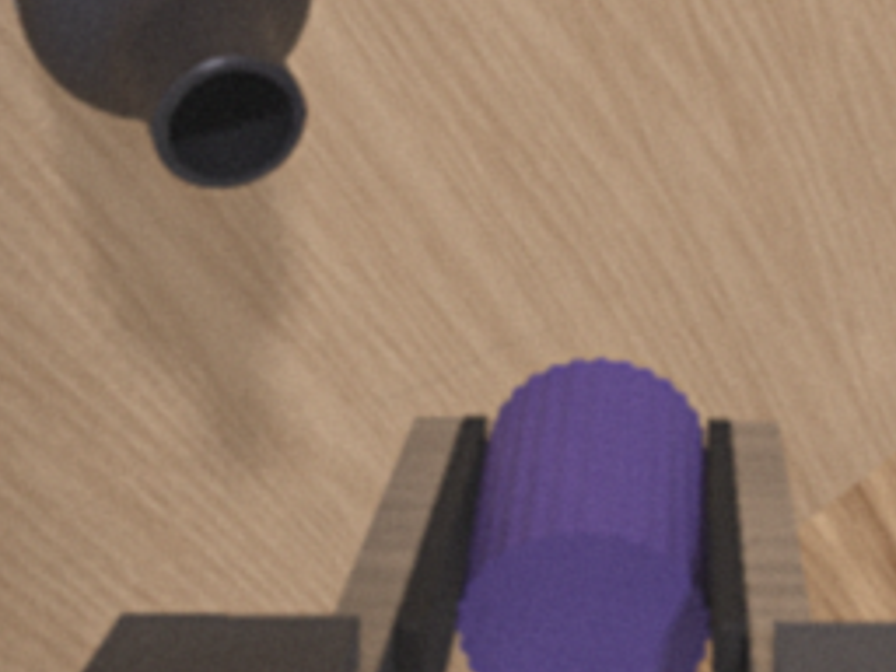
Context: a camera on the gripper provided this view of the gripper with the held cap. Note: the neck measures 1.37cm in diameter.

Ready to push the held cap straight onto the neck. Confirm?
Not yet. Tilt the held cap's tail end 24.2 deg to the right and 14.4 deg further from the camera, pivoting on its leading end. Shift the held cap 13.8 mm to the left and 24.2 mm nearer to the camera. Then guide it straight on.

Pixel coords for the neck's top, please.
(232, 125)

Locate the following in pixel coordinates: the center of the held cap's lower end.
(598, 447)

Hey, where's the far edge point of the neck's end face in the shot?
(264, 179)

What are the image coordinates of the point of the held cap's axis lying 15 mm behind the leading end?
(587, 582)

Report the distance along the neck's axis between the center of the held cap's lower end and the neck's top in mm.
33.6 mm

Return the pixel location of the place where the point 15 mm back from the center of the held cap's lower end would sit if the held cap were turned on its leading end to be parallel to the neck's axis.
(680, 577)

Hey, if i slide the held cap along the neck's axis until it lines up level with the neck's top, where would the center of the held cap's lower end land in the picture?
(461, 231)

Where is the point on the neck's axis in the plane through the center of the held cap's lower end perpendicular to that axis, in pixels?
(334, 350)

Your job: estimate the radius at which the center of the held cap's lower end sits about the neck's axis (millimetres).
27.8 mm
